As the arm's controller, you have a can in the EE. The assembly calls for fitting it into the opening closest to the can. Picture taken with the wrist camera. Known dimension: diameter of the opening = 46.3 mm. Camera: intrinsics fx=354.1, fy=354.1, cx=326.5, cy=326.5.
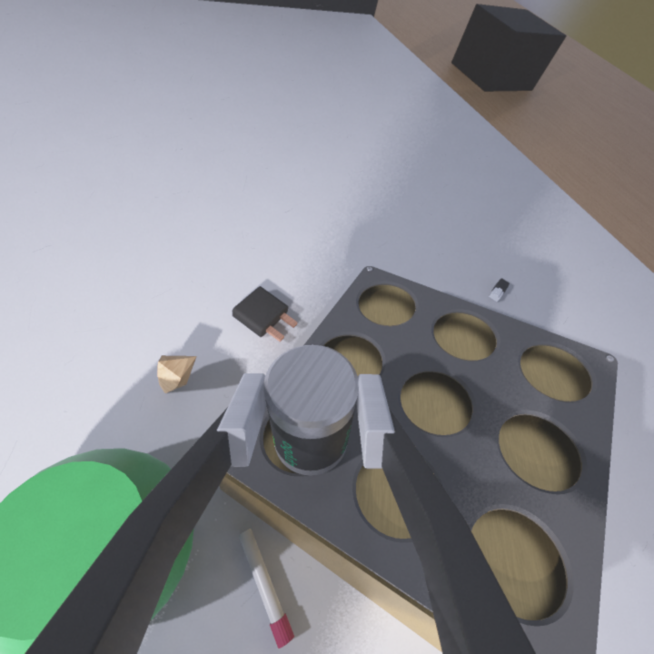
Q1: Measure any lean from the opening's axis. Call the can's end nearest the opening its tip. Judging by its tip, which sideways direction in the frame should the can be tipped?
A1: Right

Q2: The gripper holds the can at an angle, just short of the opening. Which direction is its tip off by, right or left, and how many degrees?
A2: Left, 2 degrees

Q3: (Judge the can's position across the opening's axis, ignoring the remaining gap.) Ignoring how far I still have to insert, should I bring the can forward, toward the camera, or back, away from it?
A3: I should bring it back.

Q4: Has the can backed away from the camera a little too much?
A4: No

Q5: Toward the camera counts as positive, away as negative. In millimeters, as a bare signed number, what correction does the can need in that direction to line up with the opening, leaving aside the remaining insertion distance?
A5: -4.8

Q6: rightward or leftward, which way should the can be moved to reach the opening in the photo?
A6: leftward

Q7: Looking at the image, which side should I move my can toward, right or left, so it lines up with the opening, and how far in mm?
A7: Left, 5.8 mm
